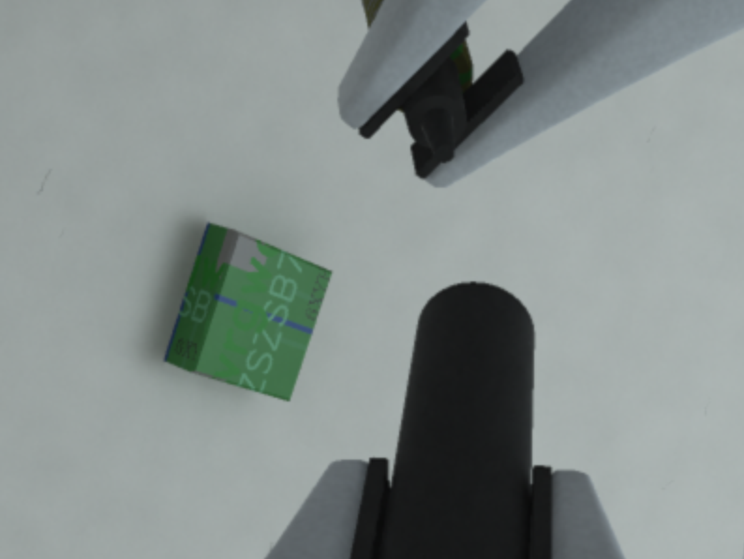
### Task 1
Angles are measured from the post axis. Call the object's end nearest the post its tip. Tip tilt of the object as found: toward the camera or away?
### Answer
As found, the tip is tilted 14.4° away from the camera.
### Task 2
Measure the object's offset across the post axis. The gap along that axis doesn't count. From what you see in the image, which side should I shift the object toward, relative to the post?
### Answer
The right
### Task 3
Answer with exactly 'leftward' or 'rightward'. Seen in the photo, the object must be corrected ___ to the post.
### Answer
rightward
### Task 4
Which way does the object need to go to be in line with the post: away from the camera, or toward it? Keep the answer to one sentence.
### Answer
It needs to go away from the camera.
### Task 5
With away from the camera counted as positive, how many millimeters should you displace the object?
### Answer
0.7 mm
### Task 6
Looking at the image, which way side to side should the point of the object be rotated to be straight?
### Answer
Left
